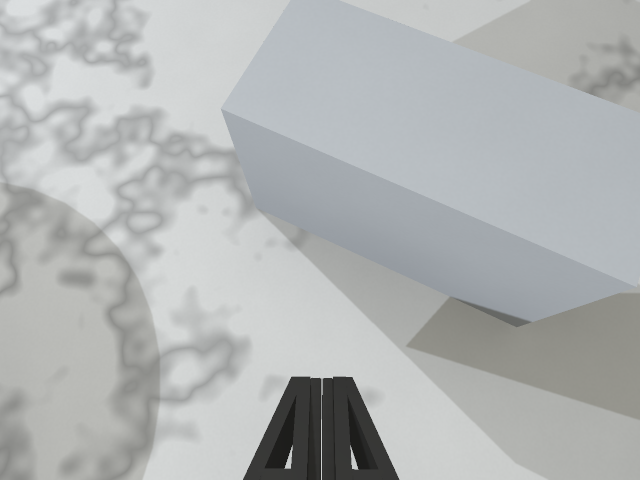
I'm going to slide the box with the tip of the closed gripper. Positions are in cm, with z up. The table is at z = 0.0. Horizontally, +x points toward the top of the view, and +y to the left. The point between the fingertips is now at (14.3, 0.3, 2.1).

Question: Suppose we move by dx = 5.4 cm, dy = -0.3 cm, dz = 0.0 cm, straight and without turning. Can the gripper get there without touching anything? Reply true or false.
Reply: false
